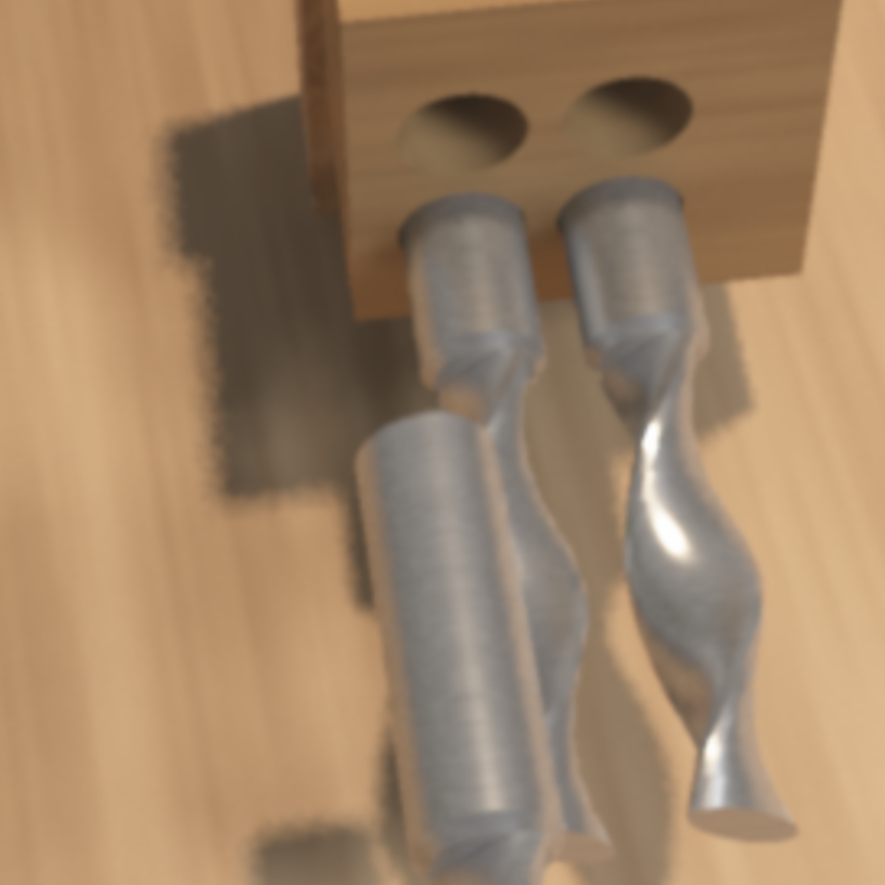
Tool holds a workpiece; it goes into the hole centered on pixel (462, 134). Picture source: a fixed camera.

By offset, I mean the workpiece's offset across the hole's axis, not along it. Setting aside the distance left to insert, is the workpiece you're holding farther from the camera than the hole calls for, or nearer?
Nearer
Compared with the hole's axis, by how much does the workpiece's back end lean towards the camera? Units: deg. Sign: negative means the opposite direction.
2.4
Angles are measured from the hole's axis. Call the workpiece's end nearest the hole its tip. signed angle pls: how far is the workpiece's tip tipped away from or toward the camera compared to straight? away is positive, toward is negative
+2.4°
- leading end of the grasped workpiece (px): (424, 444)
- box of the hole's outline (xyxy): [396, 93, 528, 174]
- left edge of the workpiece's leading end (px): (368, 453)
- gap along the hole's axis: 38 mm
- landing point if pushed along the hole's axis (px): (378, 114)
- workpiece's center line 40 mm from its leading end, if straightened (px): (482, 866)
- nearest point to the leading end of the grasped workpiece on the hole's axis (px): (515, 462)
